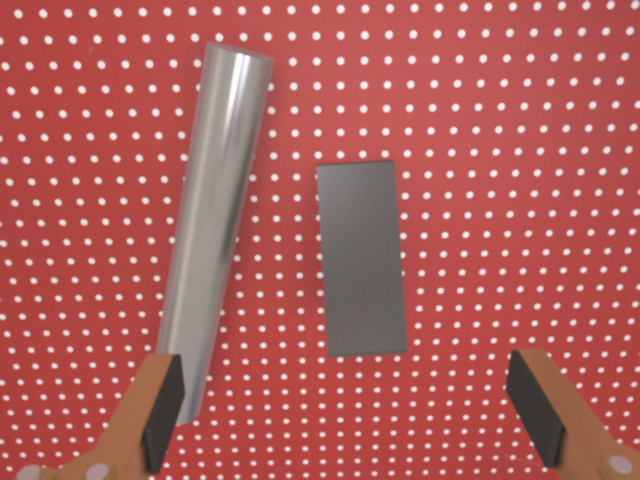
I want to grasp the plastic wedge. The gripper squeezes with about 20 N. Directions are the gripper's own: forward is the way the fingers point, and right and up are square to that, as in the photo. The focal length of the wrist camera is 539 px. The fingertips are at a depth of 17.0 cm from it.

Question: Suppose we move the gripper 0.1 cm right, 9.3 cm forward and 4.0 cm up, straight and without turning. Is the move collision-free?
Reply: No.

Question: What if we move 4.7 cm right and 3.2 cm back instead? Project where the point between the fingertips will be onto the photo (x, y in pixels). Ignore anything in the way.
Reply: [532, 443]

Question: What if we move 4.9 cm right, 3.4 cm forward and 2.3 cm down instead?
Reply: [464, 365]

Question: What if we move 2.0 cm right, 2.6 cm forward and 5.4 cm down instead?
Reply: [391, 445]

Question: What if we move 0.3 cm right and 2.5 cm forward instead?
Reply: [351, 328]

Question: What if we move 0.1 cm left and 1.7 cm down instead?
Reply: [341, 415]

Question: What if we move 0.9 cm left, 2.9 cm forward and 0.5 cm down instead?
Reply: [316, 336]

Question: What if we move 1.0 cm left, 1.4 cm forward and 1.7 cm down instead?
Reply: [315, 386]
